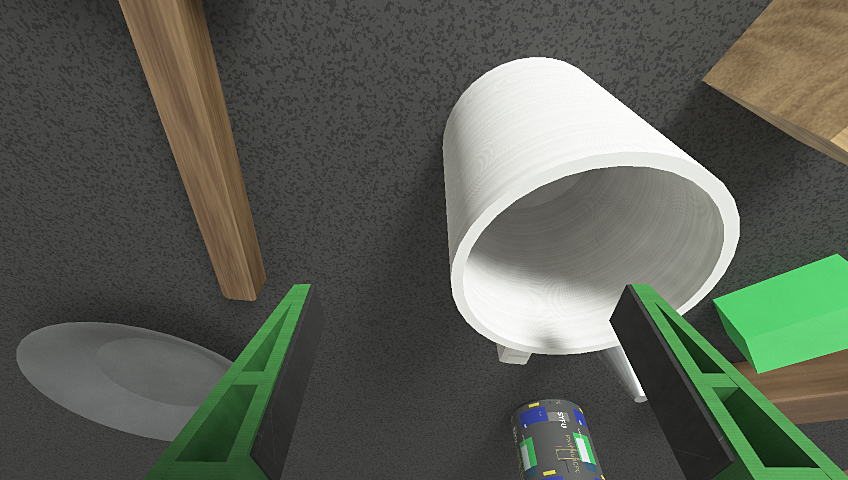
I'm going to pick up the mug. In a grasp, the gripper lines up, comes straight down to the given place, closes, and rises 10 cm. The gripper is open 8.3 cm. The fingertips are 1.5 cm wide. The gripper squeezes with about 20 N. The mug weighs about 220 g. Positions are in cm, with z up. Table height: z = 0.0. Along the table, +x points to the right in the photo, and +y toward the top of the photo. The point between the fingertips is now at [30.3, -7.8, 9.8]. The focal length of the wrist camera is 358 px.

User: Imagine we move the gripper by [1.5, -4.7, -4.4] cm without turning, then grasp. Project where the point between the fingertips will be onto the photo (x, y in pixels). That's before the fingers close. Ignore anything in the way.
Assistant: [485, 299]

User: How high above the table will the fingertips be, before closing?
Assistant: 5.4 cm

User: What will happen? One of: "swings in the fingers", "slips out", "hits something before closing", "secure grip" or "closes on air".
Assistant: secure grip
